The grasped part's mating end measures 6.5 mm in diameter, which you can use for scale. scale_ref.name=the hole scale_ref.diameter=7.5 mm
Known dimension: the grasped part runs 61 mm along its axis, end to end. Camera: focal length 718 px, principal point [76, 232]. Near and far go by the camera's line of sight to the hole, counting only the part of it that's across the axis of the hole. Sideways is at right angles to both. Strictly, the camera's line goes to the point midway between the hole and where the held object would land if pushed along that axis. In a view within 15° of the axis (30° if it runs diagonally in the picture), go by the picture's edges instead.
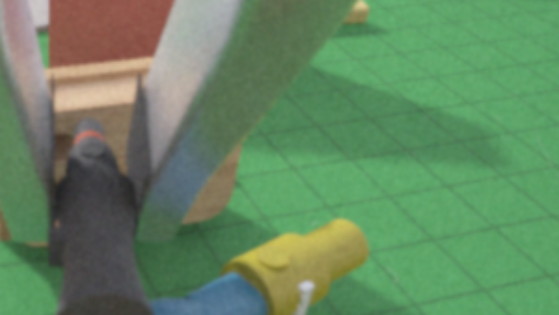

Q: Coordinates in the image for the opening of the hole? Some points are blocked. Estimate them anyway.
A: [58, 147]

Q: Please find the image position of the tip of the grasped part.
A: [88, 130]

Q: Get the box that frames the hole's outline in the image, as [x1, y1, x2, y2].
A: [42, 133, 74, 161]

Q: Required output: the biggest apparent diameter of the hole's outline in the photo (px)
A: 33 px

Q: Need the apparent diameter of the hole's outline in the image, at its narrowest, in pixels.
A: 27 px

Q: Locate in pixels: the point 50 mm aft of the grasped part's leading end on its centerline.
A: [101, 285]

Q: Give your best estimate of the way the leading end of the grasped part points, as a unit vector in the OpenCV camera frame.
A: [-0.03, -0.63, 0.78]

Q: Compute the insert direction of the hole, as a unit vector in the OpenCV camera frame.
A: [-0.25, -0.63, 0.74]

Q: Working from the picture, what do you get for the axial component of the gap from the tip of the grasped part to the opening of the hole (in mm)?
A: 1.8 mm

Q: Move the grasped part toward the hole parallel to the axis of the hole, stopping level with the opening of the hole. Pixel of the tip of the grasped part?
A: [86, 126]

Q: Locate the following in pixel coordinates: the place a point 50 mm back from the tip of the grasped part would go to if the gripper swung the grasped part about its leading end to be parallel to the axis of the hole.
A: [168, 284]

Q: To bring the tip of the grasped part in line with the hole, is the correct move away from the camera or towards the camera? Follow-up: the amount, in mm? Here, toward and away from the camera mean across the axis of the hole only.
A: away, 2.0 mm

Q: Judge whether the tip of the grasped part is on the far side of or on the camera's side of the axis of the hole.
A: camera's side

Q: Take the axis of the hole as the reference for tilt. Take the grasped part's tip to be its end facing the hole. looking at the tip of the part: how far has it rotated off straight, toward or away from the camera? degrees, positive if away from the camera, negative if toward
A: +6°

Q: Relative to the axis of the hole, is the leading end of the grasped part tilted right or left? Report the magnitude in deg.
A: right, 12 degrees

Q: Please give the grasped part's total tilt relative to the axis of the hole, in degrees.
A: 13 degrees

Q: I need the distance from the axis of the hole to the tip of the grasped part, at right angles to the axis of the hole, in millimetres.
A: 7.9 mm
